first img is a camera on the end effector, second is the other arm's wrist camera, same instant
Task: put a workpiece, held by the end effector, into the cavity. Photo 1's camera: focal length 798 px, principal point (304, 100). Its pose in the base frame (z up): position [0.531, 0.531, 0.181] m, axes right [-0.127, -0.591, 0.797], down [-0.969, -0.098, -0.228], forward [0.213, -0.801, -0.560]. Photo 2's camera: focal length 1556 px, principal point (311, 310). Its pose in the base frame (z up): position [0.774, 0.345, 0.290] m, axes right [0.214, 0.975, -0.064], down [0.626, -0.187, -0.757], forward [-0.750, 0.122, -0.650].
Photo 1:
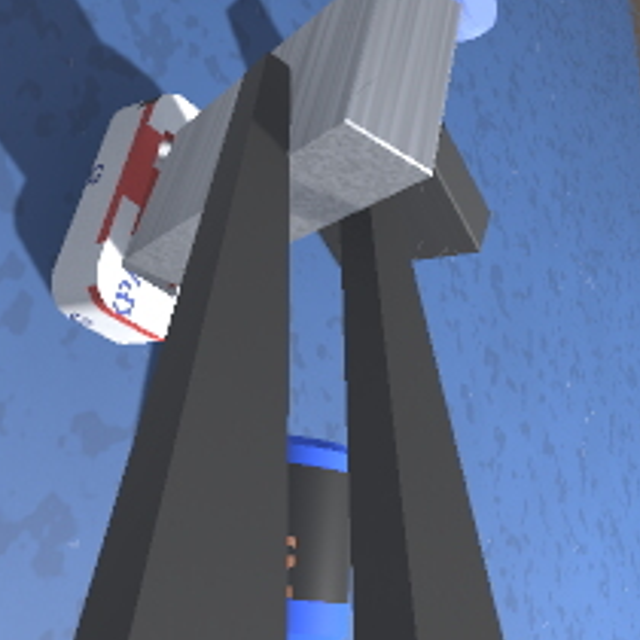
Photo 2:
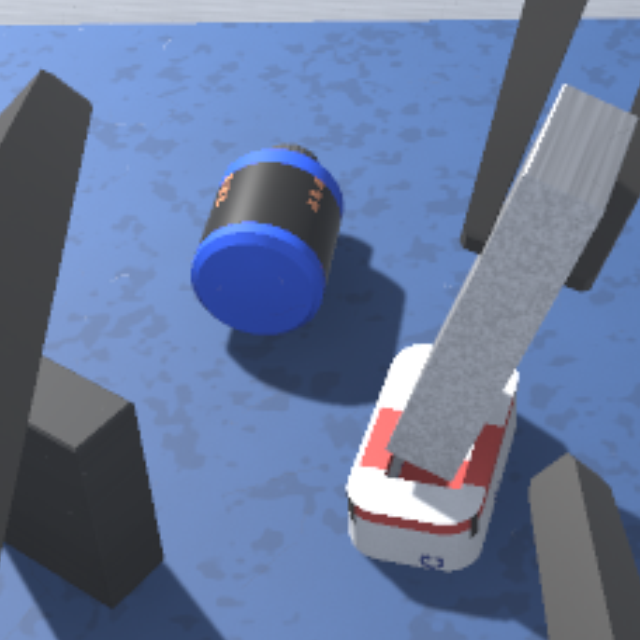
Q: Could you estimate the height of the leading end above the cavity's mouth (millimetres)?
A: 3 mm
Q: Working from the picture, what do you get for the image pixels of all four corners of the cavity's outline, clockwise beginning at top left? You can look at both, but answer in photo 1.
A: (166, 129), (212, 166), (174, 299), (120, 265)
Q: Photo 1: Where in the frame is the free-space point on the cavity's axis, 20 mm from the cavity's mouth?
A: (239, 197)
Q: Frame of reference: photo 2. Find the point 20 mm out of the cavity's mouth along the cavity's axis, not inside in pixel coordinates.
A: (438, 357)
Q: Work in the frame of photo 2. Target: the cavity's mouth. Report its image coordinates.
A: (439, 427)
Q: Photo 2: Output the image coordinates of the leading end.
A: (439, 416)
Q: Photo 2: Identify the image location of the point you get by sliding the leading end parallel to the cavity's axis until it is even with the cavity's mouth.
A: (439, 428)
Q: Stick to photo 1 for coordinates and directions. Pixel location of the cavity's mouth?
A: (170, 211)
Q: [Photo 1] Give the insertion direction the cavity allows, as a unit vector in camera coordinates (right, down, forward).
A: [-0.80, 0.23, 0.56]
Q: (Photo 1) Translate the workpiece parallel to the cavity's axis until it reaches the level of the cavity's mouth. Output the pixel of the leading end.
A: (170, 210)
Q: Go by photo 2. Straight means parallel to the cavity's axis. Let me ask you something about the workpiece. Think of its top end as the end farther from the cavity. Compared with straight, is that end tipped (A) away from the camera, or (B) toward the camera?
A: B
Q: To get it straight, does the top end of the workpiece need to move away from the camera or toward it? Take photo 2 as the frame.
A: Away
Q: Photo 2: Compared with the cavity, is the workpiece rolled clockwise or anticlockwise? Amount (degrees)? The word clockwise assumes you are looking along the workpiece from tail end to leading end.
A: Clockwise, 3.3 degrees
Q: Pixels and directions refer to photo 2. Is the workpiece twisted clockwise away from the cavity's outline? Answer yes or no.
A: Yes
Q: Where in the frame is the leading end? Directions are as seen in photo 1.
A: (181, 208)
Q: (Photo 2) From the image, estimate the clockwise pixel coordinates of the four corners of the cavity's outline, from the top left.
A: (421, 369), (493, 380), (460, 489), (383, 476)
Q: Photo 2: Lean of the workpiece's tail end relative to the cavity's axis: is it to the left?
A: No
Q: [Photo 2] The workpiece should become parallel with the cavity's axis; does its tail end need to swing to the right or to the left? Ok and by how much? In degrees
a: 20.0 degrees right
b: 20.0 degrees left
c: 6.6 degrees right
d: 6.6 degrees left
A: b
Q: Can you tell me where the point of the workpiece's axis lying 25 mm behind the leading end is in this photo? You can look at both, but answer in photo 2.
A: (481, 337)
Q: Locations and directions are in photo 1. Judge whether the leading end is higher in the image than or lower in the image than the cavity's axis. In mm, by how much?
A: 0 mm
